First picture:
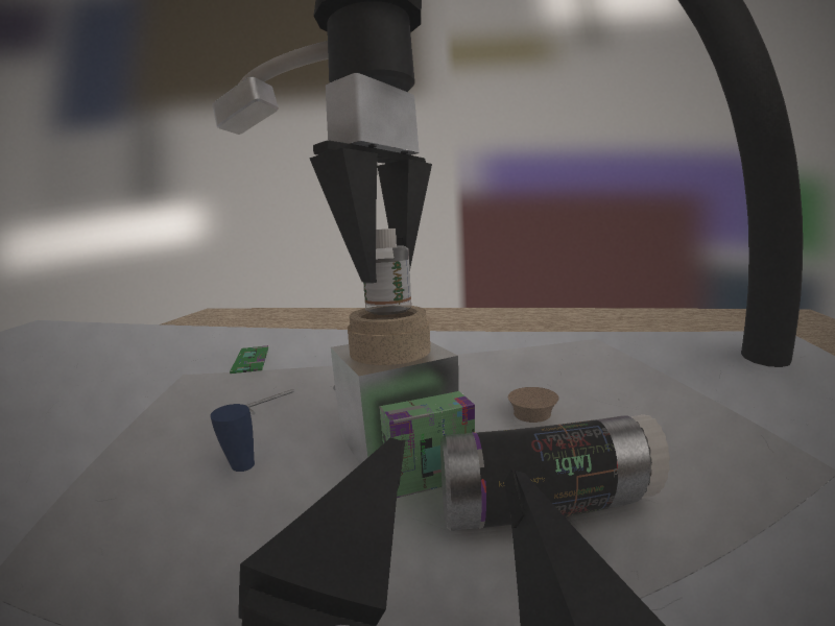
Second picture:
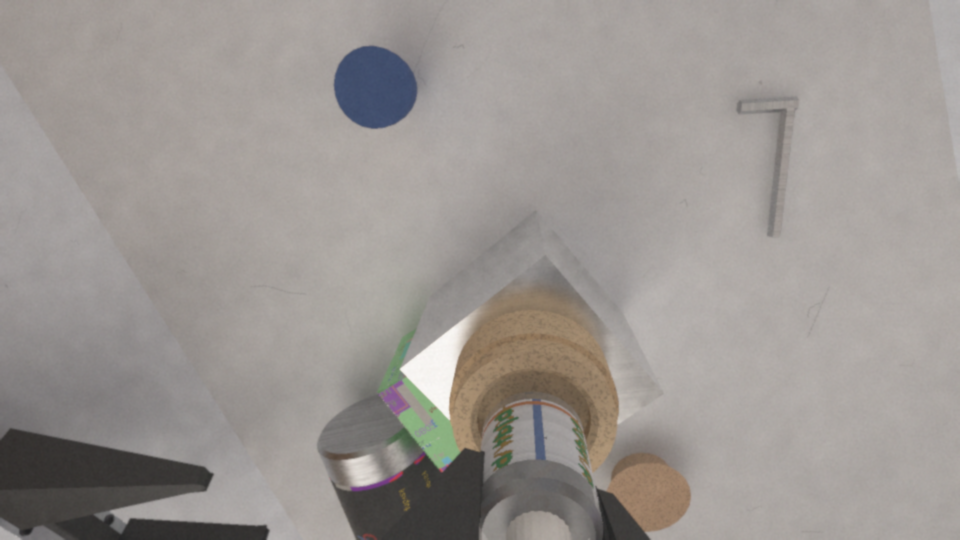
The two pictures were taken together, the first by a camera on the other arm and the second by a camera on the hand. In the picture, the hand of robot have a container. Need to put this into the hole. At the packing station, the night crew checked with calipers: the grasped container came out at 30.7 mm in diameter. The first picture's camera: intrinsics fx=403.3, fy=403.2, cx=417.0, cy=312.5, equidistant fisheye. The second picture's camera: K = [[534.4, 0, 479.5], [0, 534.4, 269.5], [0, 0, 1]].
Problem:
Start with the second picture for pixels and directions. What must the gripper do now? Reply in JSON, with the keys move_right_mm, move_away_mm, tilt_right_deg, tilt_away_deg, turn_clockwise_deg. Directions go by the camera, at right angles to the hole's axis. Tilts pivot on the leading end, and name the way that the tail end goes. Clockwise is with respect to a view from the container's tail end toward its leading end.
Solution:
{"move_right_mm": 0.6, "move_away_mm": -1.2, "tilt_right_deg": 0, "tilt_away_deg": 0, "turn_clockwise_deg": 0}
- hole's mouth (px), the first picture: [387, 312]
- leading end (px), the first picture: [388, 310]
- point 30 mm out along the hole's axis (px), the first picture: [384, 267]
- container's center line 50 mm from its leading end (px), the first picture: [383, 234]
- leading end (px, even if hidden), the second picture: [532, 431]
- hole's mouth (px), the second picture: [533, 425]
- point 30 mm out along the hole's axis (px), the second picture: [538, 493]
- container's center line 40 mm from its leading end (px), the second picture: [537, 531]
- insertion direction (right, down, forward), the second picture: [0.06, -0.31, 0.95]
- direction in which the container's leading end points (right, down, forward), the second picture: [0.06, -0.31, 0.95]
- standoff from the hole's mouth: 1.7 mm
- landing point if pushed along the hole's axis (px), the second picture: [532, 428]
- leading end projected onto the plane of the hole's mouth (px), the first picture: [389, 312]

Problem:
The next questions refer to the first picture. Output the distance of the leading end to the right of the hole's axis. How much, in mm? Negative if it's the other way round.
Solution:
1.0
